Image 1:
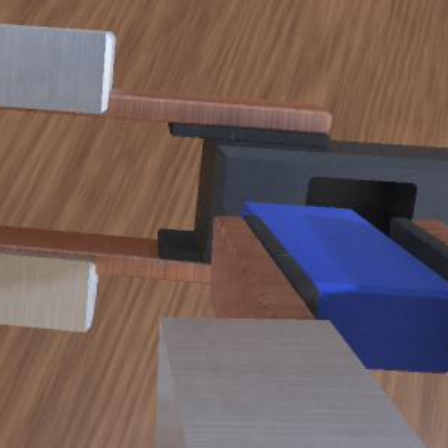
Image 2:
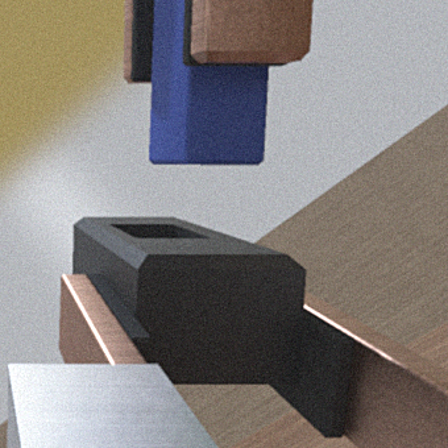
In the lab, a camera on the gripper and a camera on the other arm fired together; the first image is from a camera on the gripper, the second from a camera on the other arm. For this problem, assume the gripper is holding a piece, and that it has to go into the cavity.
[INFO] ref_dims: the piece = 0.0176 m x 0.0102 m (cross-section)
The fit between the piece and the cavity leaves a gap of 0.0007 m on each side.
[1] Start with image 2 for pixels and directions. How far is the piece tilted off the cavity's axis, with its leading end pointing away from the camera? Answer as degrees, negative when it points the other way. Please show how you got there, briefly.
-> Leading end at [200, 165]
10 mm back along its center line: [204, 93]
If it were straight, that would be at [203, 93]
The difference has a component of 0.1 px away from the camera
At about 0.65 px/mm, that's 0.1 / 0.65 = 0.2 mm
Its tail end leans asin(0.2 / 10) = 1° that way, so its leading end points towards the camera
=> -1
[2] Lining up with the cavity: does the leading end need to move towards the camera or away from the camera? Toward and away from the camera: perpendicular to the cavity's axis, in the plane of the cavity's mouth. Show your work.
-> Image 2: leading end at [200, 165], cavity at [155, 230]
Image 1: leading end at [292, 234], cavity at [358, 212]
Let g be the gap along the axis, d the offset away from image 2's camera, and s the offset to the right in image 2
s ≈ 6.1 mm
In image 2 it looks 9.5 mm out along the axis: 0.99 g + 0.12 d = 9.5
In image 1 it looks -5.5 mm out along the axis: 0.43 g + 0.88 d + 0.21 s = -5.5
Solving: g = 11.2 mm, d = -13.2 mm
=> Away
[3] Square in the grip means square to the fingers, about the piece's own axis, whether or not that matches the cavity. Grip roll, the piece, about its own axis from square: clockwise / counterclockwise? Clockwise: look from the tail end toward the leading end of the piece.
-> Clockwise
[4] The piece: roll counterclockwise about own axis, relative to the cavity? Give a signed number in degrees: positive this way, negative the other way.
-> -1
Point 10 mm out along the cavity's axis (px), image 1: [381, 228]
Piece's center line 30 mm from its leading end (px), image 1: [366, 313]
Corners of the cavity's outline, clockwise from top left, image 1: [309, 176], [418, 183], [407, 247], [300, 240]
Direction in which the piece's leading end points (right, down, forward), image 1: [-0.02, -0.22, 0.98]
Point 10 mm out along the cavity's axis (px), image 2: [157, 170]
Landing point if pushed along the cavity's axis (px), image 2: [197, 243]
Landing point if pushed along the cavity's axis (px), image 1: [274, 215]
